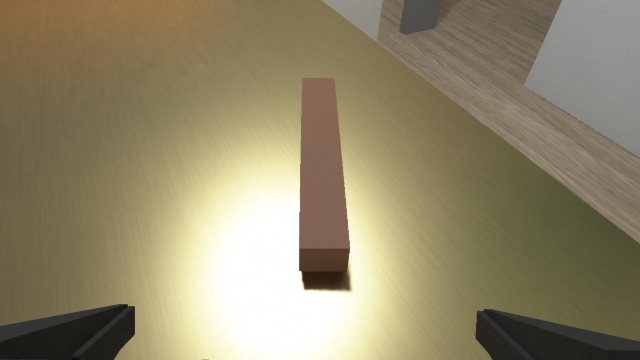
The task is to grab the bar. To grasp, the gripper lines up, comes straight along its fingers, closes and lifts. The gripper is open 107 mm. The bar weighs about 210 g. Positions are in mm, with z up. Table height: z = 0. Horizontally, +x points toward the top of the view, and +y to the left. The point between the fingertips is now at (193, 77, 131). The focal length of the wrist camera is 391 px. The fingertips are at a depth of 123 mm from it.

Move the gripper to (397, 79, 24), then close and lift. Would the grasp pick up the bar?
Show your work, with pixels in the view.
Open fingertips: (248, 153) and (370, 156)
Their height above the table: 24 mm
Way in: clear.
The fingers overlap it by 13 mm from their tips.
Width at the pads: 35 mm
Once gripped, the pads press on it head-on.
Weight: about 210 g
Center of mass: (320, 155)
The pads can hold that.
Answer: Yes

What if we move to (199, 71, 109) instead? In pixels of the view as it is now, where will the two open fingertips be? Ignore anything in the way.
(176, 334) and (470, 337)

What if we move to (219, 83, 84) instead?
(172, 312) and (413, 315)
